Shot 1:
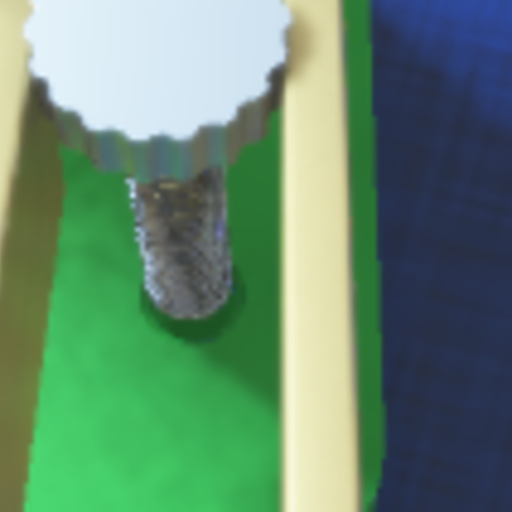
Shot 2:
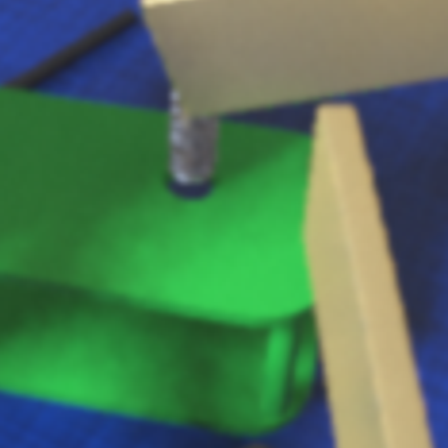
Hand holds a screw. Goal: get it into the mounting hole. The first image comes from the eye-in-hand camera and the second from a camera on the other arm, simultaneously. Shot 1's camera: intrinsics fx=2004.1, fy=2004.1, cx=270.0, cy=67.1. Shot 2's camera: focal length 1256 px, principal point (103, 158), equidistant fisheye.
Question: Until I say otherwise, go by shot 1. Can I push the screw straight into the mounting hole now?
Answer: Yes. It's lined up and straight, so slide it straight in.
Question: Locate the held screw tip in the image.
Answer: (189, 281)
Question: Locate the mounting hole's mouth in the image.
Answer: (192, 295)
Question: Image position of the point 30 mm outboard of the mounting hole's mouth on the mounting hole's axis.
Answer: (174, 149)
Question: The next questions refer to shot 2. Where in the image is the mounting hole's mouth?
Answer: (191, 181)
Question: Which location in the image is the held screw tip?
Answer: (192, 167)
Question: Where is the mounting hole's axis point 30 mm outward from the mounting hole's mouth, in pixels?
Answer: (199, 37)
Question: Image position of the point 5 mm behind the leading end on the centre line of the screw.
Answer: (193, 144)
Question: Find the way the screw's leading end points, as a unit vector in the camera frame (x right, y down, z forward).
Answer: [0.00, 0.76, 0.65]
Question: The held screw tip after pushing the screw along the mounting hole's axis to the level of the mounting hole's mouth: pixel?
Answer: (191, 181)
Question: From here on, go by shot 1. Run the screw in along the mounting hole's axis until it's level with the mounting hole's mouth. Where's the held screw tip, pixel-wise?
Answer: (191, 295)
